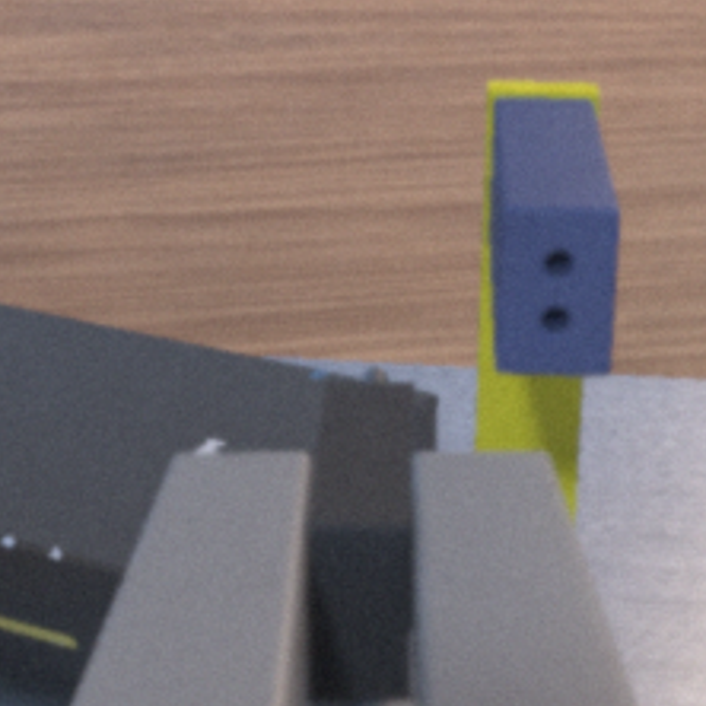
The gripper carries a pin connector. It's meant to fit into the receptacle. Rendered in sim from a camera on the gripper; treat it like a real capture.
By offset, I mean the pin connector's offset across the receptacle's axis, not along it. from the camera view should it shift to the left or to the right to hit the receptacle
to the right

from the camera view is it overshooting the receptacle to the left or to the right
to the left

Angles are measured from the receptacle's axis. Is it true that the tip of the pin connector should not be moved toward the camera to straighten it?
No

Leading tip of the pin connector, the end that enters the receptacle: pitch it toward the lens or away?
Toward the lens

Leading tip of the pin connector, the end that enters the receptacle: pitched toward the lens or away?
Away

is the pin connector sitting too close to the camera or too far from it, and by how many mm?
too far from the camera, 1.1 mm

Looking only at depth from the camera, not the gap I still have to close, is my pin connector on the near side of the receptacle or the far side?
It's on the far side.
